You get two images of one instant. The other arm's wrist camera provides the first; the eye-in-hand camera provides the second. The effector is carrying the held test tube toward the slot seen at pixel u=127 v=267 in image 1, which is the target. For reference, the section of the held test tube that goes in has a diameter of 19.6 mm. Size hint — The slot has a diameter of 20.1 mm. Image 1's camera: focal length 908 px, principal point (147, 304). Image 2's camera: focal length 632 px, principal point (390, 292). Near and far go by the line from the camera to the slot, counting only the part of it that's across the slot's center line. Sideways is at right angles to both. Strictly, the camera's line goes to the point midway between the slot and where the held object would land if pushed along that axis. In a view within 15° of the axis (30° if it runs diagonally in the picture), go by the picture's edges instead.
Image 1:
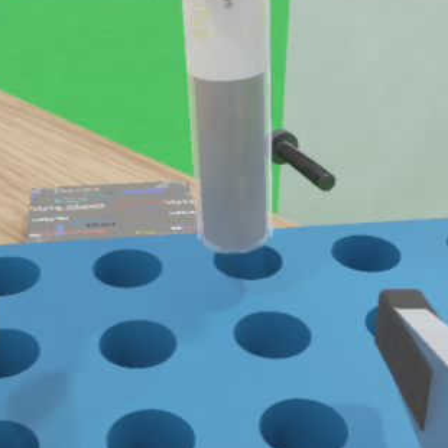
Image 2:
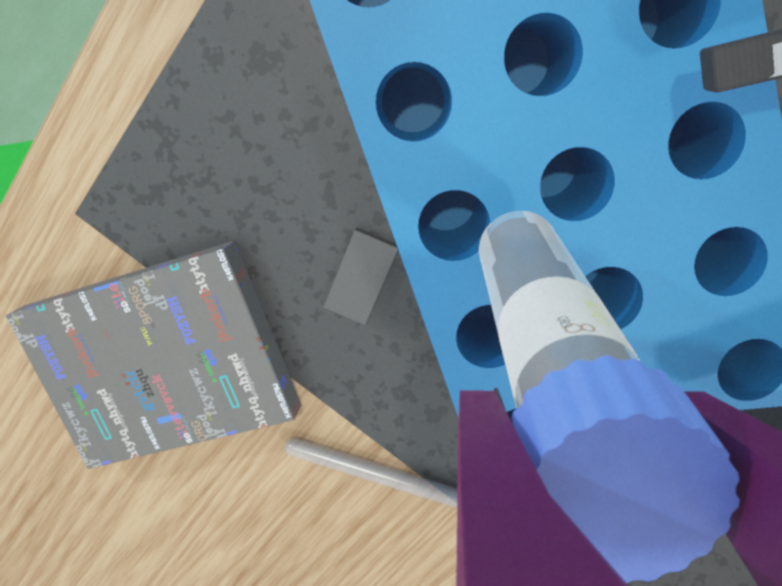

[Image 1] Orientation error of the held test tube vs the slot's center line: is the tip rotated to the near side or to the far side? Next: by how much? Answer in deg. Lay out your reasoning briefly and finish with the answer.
Tip at (234, 236)
50 mm back along its center line: (227, 51)
If it were straight, that would be at (244, 54)
The difference has a component of 3.1 px to the far side
At about 1.57 px/mm, that's 3.1 / 1.57 = 2.0 mm
Its rear end leans asin(2.0 / 50) = 2° that way, so its tip points to the near side
So: Near side, 2°
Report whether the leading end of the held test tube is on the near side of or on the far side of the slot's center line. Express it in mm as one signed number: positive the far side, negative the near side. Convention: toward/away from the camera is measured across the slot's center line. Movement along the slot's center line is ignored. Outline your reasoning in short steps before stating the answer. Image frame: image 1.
Image 1: tip at (234, 236), slot at (127, 267)
Image 2: tip at (517, 247), slot at (490, 336)
Let g be the gap along the axis, d the offset away from image 1's camera, and s the offset to the right in image 1
s ≈ 29.5 mm
In image 1 it looks 7.4 mm out along the axis: 0.83 g + 0.55 d - 0.04 s = 7.4
In image 2 it looks 13.6 mm across the axis (right is positive): -0.99 d + 0.13 s = 13.6
Solving: g = 16.9 mm, d = -9.9 mm
So: -9.9
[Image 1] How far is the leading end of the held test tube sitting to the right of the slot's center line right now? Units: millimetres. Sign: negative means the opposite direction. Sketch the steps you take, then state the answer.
Tip at (234, 236), slot at (127, 267)
Gap along the axis ≈ 16.8 mm
Pushed straight in, it lands at (232, 288)
Its miss has a component of 104.9 px right
Scale that way ≈ 3.56 px/mm
Offset = 104.9 / 3.56 = 29.5 mm
So: 29.5
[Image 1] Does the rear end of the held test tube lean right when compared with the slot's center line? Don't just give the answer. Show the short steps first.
Tip at (234, 236)
50 mm back along its center line: (227, 51)
If it were straight, that would be at (244, 54)
The difference has a component of 16.2 px left
At about 4.28 px/mm, that's 16.2 / 4.28 = 3.8 mm
Its rear end leans asin(3.8 / 50) = 4° that way, so its tip points right
So: No
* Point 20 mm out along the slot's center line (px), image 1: (125, 207)
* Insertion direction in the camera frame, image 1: [0.01, 0.81, 0.59]
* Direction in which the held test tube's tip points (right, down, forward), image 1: [0.09, 0.83, 0.55]
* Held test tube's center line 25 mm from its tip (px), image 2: (533, 283)
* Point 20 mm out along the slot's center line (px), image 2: (499, 365)
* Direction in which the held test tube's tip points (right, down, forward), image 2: [0.05, -0.38, 0.92]
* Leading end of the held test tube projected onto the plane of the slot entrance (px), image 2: (507, 233)
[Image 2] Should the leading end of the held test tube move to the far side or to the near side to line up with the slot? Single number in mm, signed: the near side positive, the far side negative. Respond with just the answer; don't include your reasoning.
-26.2
